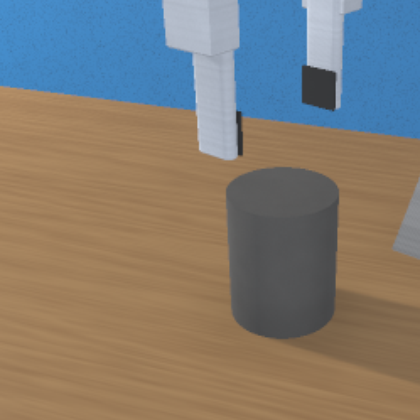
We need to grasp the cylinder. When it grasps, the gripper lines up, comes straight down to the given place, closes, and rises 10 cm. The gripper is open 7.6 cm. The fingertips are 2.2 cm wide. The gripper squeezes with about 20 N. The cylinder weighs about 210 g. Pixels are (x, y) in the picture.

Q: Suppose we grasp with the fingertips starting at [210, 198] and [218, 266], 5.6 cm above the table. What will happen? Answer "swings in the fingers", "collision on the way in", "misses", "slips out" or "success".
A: slips out
